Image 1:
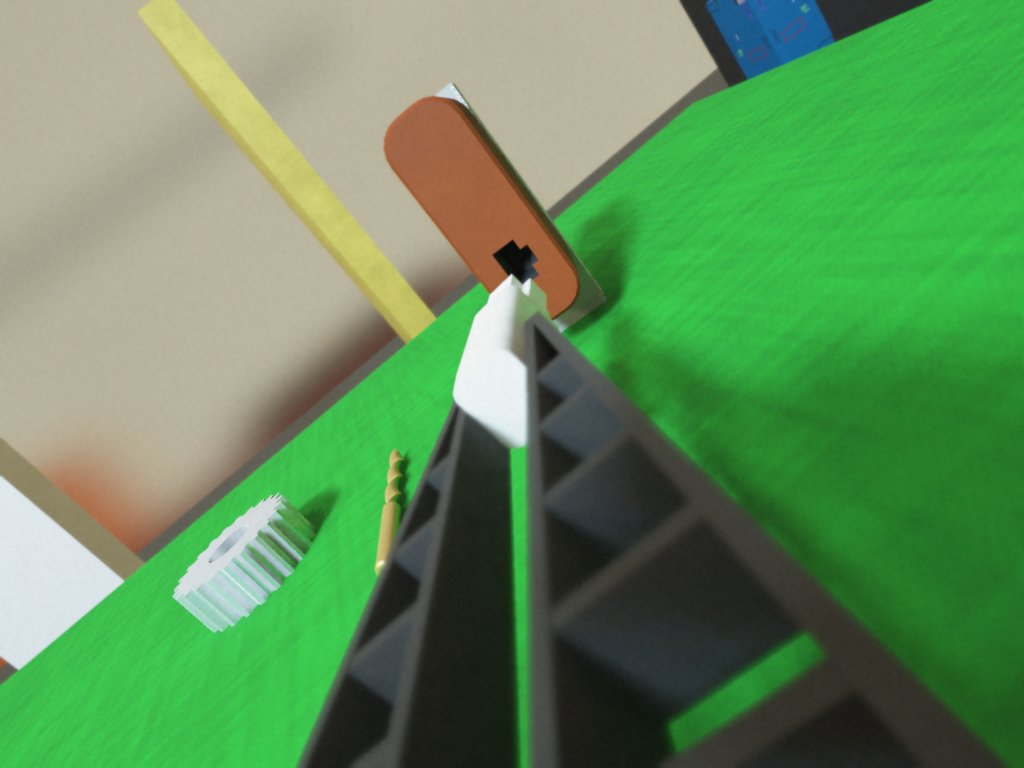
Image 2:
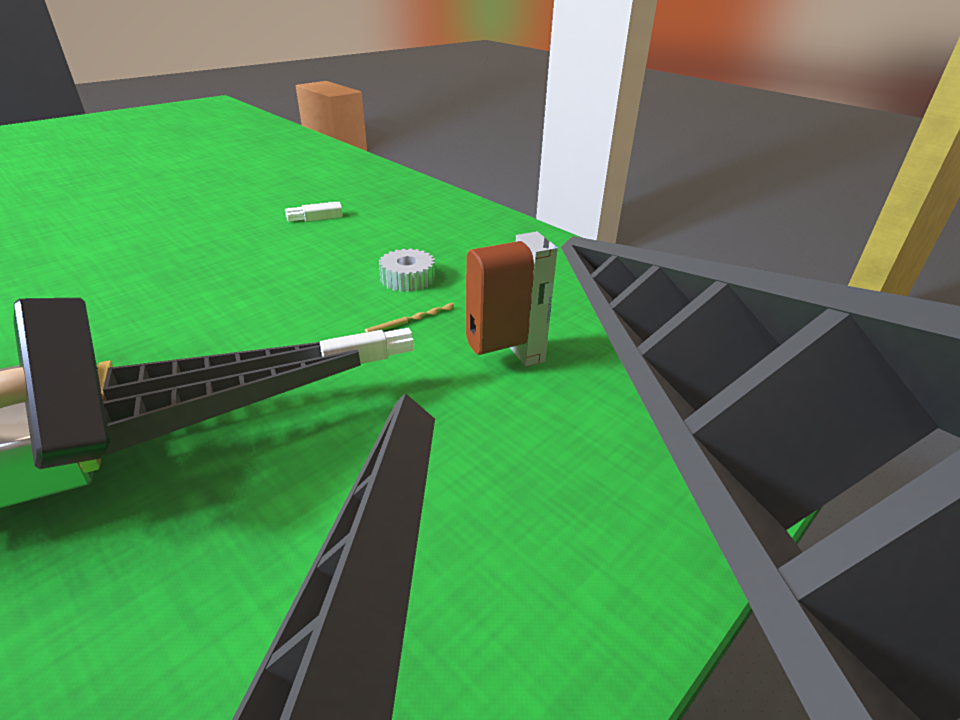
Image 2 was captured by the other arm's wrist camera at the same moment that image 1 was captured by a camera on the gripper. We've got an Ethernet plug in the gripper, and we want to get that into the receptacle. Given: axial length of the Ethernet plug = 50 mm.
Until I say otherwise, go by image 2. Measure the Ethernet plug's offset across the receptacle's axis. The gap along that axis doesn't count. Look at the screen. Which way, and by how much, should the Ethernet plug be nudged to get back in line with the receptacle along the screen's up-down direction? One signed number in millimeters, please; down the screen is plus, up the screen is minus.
-0.7 mm
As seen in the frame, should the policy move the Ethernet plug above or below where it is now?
Above
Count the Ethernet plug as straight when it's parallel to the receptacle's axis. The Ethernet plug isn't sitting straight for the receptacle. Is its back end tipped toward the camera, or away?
Away
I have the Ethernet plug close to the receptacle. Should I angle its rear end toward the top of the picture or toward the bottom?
Bottom
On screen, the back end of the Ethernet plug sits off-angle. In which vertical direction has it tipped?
Up
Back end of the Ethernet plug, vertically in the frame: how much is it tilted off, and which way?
2°, up
